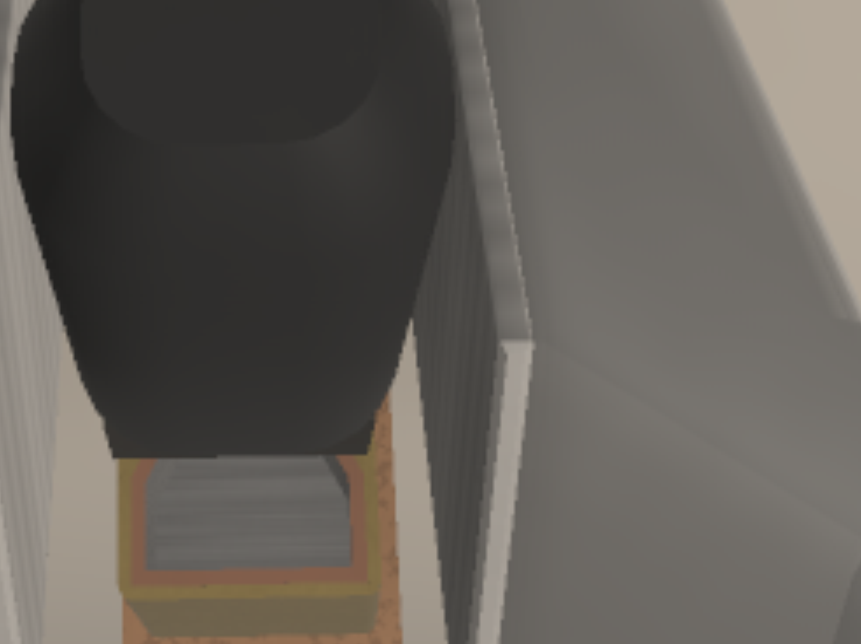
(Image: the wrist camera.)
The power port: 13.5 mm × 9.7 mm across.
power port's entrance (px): [247, 495]
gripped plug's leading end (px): [237, 370]
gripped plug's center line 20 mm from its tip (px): [235, 256]
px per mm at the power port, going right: 15.1
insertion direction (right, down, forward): [0.08, 0.35, 0.93]
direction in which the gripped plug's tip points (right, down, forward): [0.04, 0.36, 0.93]
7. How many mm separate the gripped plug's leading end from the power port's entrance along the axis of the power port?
Can't tell exactly when looking along the axis: about 26 to 41 mm. A look from the side would settle it.
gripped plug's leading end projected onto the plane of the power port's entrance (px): [258, 476]
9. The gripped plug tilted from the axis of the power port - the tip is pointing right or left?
left
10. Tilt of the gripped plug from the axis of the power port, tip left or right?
left
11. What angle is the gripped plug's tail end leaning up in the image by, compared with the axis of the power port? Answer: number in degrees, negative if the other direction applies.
1
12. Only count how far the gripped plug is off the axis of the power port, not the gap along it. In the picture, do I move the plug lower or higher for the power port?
Move it lower in the picture.
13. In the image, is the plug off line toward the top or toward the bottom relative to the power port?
Toward the top
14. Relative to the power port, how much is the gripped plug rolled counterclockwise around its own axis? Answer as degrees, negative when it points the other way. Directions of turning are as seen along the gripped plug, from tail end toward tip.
0
